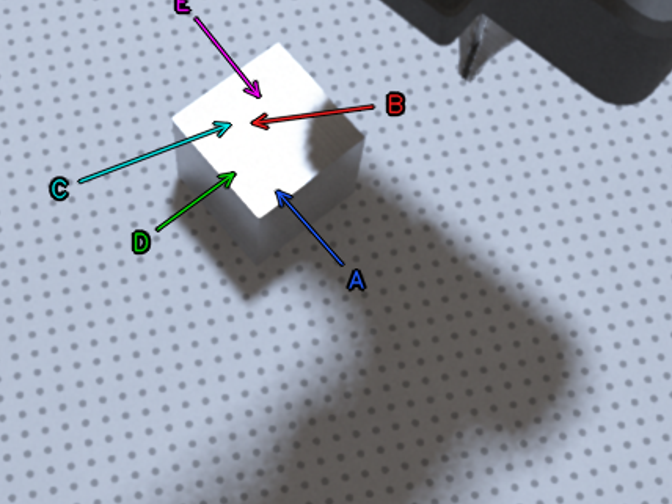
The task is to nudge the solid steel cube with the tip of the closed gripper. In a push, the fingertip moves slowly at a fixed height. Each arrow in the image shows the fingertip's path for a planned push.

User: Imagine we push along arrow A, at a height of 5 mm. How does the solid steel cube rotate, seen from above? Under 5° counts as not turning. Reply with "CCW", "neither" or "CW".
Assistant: neither
